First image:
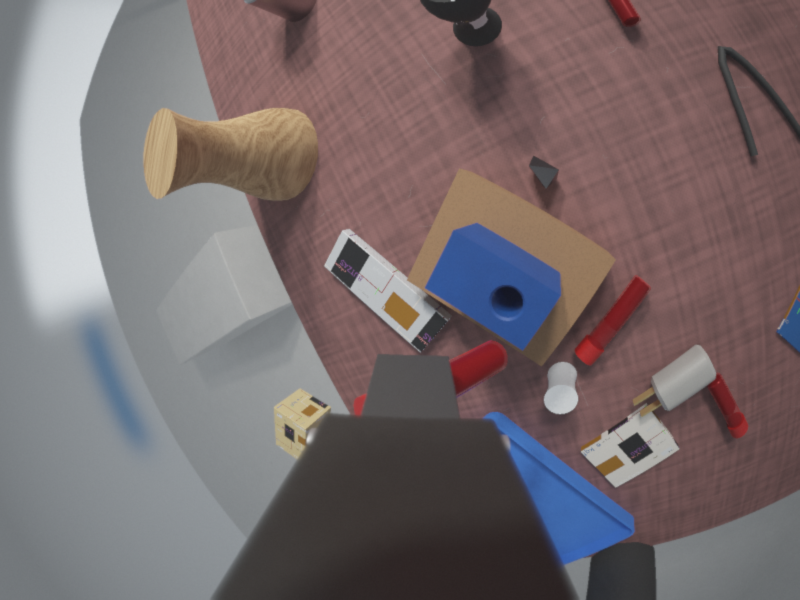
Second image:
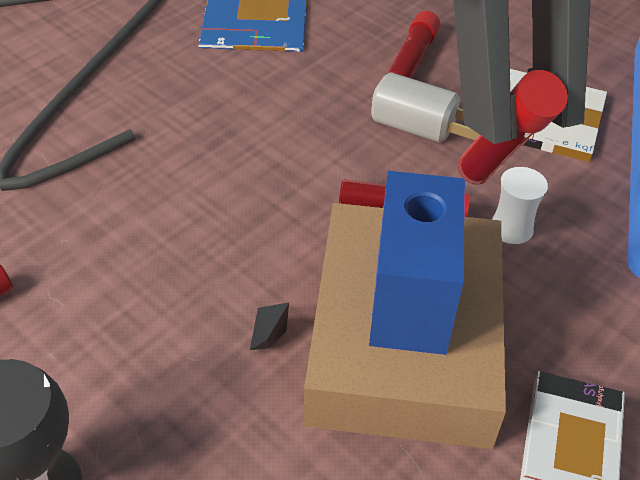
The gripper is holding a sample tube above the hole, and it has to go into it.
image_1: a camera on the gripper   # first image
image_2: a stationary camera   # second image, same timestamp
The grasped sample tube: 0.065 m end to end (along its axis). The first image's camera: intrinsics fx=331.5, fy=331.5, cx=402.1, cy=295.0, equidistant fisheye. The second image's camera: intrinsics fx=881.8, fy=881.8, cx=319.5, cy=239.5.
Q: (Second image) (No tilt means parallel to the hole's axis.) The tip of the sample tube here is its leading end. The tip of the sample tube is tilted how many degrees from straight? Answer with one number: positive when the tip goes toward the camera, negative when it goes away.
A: -21°
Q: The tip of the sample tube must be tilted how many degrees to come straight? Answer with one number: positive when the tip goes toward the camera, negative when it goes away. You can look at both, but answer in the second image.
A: +21°
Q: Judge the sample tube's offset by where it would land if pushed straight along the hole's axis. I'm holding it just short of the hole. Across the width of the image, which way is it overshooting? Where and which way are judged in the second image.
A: To the right.
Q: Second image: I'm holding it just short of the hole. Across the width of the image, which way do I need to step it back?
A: To the left.
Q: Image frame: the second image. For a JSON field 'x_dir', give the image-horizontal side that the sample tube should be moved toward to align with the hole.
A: left
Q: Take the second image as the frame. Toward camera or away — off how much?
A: 9.5 mm away from the camera.
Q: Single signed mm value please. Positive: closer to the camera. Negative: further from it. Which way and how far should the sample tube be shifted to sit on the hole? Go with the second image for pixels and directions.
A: 9.5
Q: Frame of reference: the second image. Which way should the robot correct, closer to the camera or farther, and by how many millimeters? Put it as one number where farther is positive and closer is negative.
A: -9.5 mm
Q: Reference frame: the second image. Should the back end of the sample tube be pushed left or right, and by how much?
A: Left, 14°
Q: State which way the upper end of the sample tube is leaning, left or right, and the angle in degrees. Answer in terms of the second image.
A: Right, 14 degrees
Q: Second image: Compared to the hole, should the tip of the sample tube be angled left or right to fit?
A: Right.
